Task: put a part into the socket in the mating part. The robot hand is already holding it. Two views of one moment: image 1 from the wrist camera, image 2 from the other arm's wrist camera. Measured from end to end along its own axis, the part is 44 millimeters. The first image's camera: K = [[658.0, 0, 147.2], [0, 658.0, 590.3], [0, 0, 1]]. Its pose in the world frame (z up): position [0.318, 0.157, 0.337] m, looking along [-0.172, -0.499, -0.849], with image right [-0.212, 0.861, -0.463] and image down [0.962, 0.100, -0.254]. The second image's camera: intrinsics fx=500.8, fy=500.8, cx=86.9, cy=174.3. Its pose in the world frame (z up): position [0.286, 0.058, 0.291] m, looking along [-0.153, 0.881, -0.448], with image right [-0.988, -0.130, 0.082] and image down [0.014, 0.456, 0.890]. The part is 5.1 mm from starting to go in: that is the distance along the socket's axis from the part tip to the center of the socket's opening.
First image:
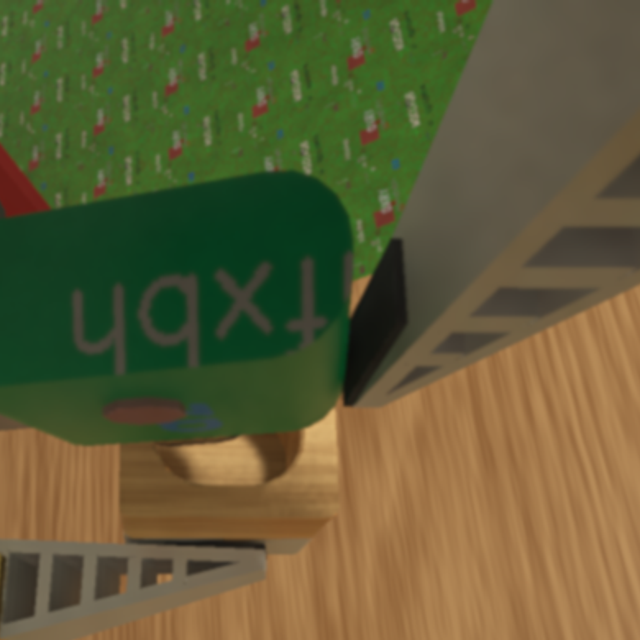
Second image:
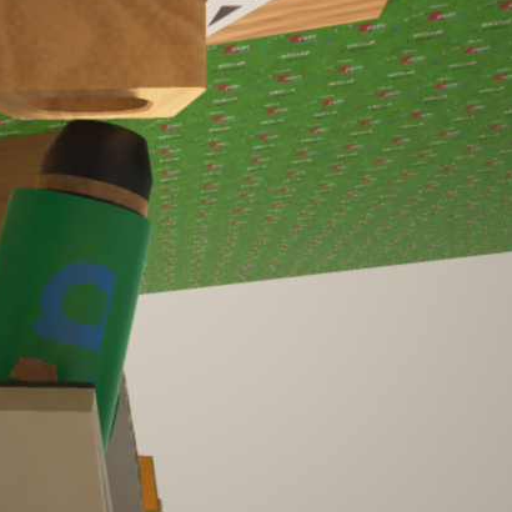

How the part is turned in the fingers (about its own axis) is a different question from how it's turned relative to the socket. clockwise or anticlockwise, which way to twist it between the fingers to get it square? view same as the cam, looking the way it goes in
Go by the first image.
clockwise
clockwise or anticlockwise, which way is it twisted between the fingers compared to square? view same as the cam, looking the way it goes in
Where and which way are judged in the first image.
anticlockwise
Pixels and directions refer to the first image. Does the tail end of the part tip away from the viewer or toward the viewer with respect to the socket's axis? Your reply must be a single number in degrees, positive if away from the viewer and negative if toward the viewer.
-17
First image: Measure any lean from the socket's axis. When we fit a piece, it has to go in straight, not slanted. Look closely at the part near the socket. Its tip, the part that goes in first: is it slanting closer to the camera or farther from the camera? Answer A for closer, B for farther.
B
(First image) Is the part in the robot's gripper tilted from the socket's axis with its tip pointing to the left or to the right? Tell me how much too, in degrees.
Right, 12°
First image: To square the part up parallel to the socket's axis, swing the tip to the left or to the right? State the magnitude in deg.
Left, 12°
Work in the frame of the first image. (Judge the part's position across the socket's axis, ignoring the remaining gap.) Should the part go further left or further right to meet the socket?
right
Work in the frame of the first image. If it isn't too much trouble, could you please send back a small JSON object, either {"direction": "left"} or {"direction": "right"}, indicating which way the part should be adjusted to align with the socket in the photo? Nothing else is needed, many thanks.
{"direction": "right"}
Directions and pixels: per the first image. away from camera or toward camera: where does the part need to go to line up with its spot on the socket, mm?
toward camera, 1.4 mm
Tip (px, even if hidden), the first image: [201, 403]
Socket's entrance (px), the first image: [228, 433]
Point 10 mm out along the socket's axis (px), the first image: [236, 403]
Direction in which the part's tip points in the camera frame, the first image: [0.27, -0.06, 0.96]
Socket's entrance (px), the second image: [88, 107]
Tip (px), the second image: [106, 142]
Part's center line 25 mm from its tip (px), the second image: [58, 340]
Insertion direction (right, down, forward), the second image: [-0.01, -1.00, -0.02]
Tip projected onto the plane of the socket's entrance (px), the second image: [105, 103]
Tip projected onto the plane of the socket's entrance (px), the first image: [198, 418]
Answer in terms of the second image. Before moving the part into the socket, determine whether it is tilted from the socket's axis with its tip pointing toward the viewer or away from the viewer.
Away
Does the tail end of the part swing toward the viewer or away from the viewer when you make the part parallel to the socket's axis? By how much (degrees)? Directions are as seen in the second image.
Away, 15°
